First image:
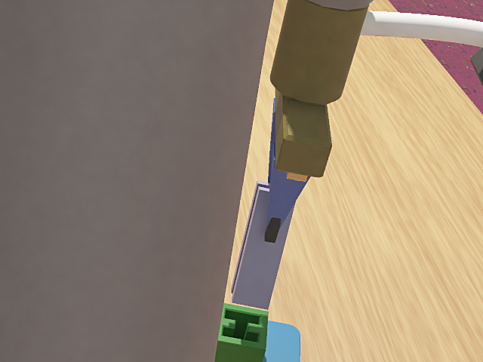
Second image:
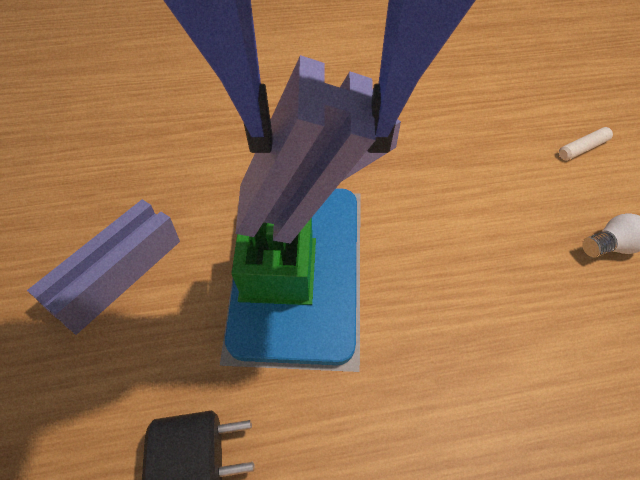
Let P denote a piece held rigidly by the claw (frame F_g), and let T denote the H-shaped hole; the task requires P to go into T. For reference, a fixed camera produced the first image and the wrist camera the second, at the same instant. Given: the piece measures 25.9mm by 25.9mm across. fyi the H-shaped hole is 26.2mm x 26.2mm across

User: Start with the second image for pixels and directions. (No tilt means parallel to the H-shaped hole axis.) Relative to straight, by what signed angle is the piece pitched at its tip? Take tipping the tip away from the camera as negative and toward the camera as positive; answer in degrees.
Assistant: -8°
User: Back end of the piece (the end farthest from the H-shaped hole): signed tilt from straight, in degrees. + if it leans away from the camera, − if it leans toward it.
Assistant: -8°
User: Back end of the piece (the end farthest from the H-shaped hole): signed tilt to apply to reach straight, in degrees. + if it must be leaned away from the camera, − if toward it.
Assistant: 8°
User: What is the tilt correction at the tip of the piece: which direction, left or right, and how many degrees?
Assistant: Right, 21°
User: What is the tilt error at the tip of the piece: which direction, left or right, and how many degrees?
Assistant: Left, 21°
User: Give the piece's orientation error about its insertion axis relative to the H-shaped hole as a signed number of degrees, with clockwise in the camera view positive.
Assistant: -3°
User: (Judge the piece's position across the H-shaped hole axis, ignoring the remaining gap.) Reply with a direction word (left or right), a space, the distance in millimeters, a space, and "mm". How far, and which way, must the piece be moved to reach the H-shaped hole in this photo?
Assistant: right 1.0 mm
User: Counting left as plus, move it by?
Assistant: -1.0 mm
